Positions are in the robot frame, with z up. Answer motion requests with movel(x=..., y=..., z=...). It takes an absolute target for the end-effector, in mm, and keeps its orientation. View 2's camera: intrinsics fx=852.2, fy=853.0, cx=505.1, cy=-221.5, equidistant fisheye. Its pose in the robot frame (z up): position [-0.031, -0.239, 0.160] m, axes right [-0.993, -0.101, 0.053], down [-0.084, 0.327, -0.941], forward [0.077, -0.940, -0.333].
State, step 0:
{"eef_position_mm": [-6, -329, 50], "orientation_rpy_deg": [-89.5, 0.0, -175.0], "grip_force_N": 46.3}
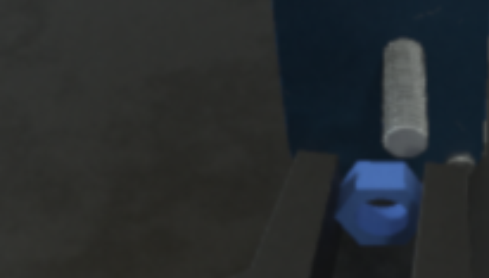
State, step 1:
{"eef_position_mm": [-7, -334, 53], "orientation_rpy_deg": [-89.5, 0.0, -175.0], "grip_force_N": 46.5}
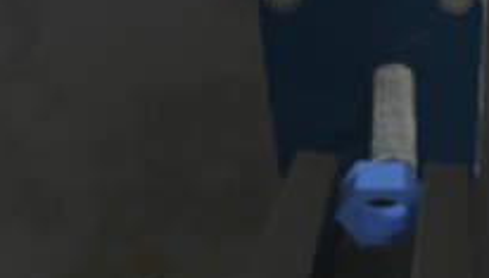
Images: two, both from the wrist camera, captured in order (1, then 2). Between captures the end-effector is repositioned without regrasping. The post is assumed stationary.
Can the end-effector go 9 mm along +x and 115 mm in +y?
movel(x=2, y=-219, z=53)
